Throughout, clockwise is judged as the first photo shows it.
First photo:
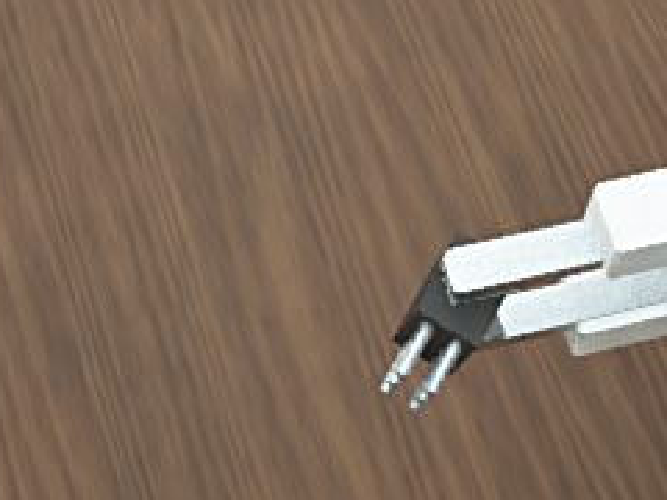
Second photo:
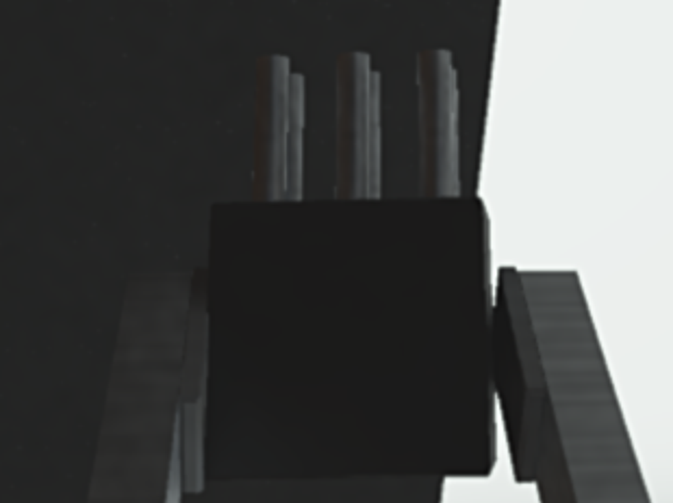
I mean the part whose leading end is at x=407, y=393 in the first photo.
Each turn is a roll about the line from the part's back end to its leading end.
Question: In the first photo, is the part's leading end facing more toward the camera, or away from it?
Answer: toward
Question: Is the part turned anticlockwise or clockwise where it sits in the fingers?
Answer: clockwise
